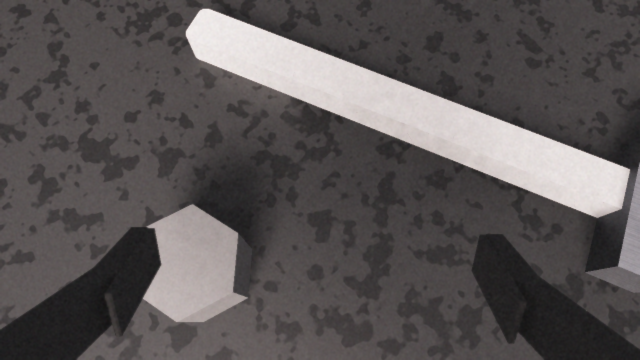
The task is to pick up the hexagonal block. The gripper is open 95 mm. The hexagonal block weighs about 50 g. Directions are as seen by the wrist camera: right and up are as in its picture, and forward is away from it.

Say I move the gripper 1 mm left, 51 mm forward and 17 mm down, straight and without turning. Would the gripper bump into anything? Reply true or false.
true

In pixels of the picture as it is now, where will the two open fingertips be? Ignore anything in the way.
[204, 268] and [428, 272]
